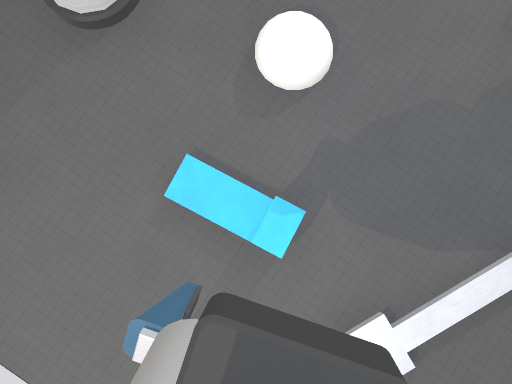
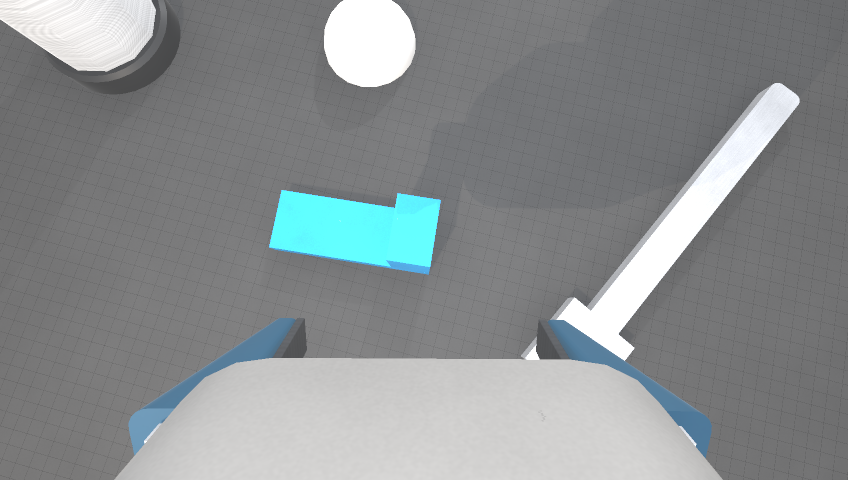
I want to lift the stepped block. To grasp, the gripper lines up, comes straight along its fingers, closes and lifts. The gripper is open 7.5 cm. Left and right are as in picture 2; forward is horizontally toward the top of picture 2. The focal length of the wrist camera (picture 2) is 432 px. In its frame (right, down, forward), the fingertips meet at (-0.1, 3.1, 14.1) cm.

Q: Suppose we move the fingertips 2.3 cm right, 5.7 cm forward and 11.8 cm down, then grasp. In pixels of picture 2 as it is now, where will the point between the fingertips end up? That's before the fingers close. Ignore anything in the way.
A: (459, 228)

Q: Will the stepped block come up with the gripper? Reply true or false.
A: false

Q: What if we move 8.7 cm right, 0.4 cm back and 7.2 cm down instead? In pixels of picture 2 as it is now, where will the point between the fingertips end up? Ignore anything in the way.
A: (599, 333)

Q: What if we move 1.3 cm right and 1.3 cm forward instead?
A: (460, 292)
